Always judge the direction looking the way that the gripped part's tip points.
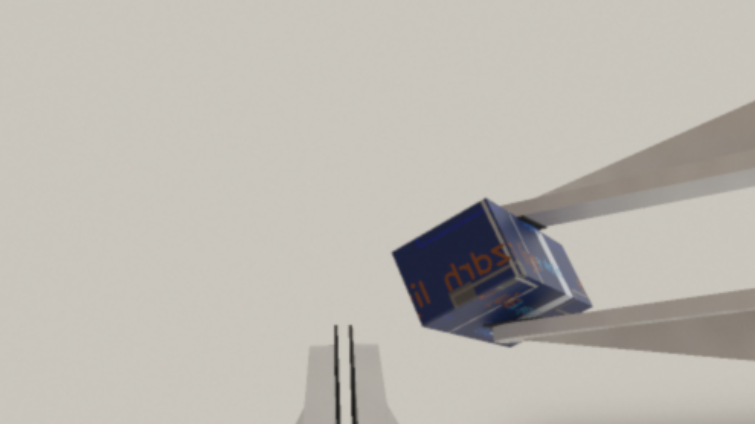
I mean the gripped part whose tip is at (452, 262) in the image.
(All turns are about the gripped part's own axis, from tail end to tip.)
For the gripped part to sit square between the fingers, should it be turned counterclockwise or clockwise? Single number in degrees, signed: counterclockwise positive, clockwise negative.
18
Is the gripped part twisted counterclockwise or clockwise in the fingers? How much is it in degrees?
18 degrees clockwise
